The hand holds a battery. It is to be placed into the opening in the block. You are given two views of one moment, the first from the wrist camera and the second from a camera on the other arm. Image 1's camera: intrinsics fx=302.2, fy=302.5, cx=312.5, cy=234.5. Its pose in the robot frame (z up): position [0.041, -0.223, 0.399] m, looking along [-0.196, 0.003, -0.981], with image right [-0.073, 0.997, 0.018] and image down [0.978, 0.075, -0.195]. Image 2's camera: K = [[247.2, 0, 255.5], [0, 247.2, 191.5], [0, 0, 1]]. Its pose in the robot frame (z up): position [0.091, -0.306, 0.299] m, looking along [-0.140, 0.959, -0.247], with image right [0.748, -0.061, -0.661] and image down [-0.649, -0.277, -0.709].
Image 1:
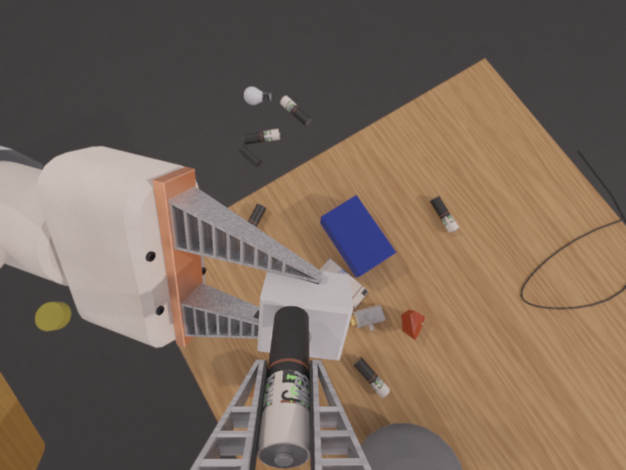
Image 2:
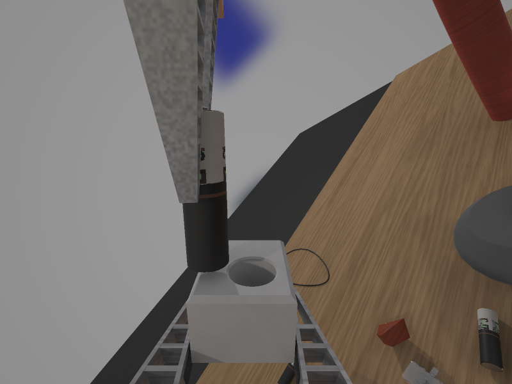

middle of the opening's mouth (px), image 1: [290, 337]
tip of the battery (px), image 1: [291, 318]
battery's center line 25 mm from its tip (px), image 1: [288, 372]
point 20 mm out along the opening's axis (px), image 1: [285, 378]
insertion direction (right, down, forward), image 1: [0.04, -0.50, 0.86]
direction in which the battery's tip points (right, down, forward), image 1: [-0.02, -0.50, 0.87]
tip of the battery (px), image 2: [208, 262]
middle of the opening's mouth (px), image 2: [252, 269]
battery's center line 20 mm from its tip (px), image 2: [205, 207]
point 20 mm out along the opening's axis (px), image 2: [252, 217]
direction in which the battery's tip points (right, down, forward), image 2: [0.01, 0.97, 0.23]
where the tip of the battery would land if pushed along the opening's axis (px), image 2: [209, 271]
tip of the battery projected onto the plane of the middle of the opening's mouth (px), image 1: [292, 311]
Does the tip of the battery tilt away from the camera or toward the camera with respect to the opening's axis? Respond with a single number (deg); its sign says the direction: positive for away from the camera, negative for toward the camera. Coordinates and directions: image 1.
0
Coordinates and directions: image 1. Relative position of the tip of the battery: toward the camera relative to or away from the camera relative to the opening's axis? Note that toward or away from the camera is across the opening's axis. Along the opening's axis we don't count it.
toward
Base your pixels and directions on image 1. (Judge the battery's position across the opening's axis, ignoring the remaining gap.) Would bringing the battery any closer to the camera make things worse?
Yes
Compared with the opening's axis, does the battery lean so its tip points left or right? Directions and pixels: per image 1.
left
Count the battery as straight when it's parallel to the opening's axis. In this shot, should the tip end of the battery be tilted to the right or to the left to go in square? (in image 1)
It should be tilted to the right.
